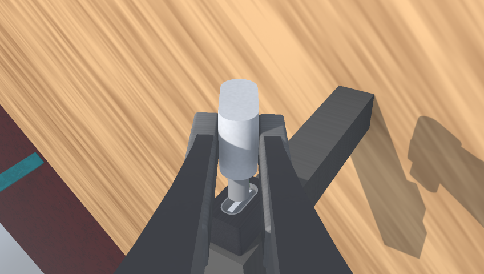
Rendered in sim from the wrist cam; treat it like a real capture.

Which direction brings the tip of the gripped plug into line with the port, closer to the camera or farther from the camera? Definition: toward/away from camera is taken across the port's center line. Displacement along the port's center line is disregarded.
Farther

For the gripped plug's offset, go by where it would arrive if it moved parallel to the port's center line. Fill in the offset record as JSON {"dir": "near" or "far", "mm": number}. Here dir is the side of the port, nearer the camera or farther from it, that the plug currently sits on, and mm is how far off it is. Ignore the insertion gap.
{"dir": "near", "mm": 6.6}

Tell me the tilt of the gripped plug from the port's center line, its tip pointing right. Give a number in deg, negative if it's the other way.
-3

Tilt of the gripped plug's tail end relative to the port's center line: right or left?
Right

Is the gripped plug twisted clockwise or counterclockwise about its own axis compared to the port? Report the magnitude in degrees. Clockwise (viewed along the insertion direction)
33° counterclockwise

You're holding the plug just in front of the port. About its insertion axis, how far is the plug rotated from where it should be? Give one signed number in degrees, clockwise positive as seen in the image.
-33°
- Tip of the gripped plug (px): [238, 184]
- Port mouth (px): [239, 198]
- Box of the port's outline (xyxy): [222, 183, 256, 213]
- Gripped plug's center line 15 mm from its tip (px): [238, 141]
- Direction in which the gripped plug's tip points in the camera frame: [-0.01, 0.80, 0.60]
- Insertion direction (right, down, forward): [0.05, 0.81, 0.59]
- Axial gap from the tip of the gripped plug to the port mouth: 11.6 mm
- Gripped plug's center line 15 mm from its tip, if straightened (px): [235, 141]
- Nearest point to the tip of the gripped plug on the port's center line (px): [237, 169]
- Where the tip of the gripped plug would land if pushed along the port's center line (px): [240, 213]
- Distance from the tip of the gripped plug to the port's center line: 6.6 mm
